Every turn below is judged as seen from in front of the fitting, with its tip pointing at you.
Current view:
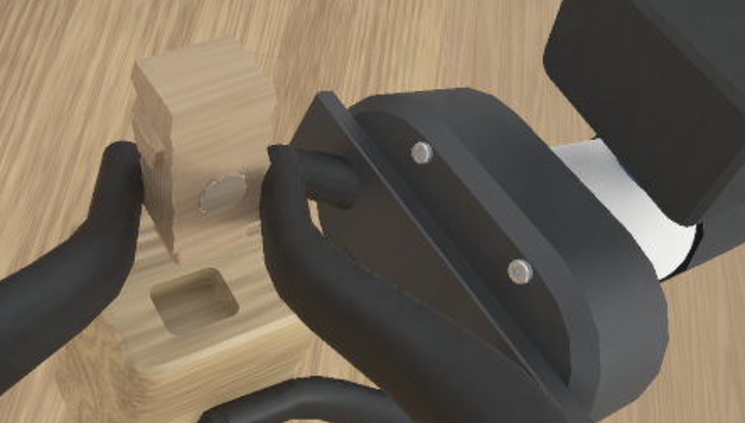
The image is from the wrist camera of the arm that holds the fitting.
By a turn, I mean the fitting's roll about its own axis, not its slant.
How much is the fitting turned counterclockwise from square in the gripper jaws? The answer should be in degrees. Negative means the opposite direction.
-27
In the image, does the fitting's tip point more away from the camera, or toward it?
Away
